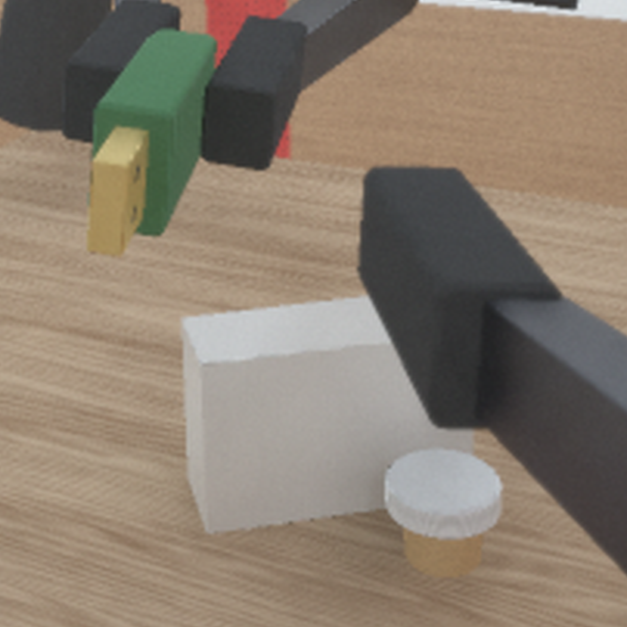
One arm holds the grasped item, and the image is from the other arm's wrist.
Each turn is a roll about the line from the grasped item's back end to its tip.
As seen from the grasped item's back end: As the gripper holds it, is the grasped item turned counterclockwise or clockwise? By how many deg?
0°
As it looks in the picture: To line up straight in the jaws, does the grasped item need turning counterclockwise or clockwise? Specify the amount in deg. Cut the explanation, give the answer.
0°
